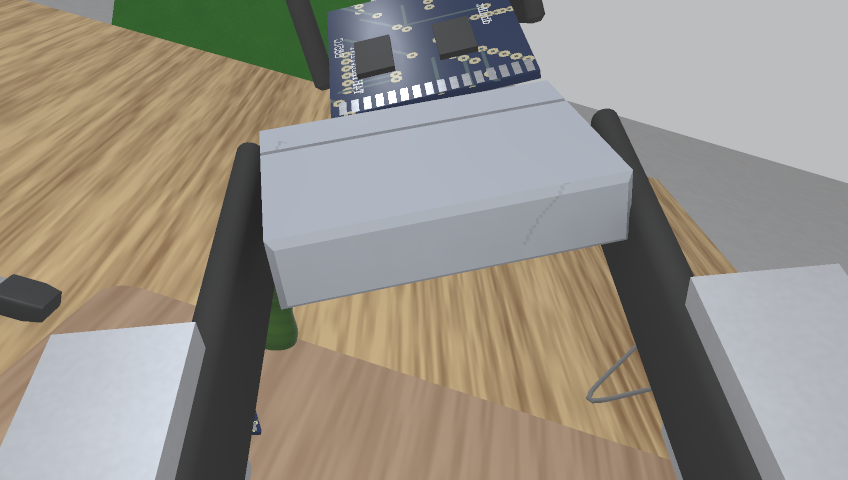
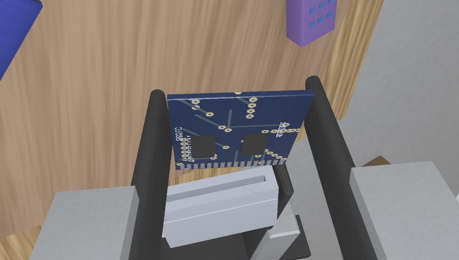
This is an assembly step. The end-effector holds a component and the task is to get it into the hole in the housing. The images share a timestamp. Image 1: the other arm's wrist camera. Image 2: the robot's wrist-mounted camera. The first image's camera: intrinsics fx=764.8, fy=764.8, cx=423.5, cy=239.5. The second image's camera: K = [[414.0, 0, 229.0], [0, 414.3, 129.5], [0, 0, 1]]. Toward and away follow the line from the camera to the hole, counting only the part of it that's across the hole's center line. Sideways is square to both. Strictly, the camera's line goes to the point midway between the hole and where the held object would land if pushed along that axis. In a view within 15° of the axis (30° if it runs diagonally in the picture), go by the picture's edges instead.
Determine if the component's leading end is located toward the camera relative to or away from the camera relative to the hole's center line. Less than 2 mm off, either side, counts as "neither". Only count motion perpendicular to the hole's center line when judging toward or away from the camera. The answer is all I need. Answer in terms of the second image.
neither
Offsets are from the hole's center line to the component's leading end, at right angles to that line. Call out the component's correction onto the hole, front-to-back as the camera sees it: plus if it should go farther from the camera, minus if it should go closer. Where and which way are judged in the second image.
-0.6 mm
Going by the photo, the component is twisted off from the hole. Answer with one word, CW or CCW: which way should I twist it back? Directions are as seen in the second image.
CCW
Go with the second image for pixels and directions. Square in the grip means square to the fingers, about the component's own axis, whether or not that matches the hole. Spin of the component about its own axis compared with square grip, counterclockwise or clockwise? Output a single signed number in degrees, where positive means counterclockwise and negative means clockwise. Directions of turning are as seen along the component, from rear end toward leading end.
1.1
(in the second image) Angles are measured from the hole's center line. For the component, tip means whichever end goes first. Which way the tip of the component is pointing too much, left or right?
It points too much to the left.
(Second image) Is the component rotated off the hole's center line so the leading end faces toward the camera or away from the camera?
Away
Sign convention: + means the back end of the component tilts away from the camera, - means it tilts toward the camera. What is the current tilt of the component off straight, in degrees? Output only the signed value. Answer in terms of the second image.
-8.8
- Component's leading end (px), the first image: (435, 99)
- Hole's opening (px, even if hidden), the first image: (409, 134)
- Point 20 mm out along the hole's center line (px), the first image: (388, 85)
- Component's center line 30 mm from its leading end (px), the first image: (416, 14)
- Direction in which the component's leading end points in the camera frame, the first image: [0.11, 0.66, -0.74]
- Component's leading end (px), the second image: (230, 165)
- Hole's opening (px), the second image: (214, 188)
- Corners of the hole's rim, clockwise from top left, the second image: (162, 196), (264, 174), (266, 181), (163, 203)
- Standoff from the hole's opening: 11.7 mm
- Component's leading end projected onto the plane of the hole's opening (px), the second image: (233, 184)
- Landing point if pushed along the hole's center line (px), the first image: (452, 128)
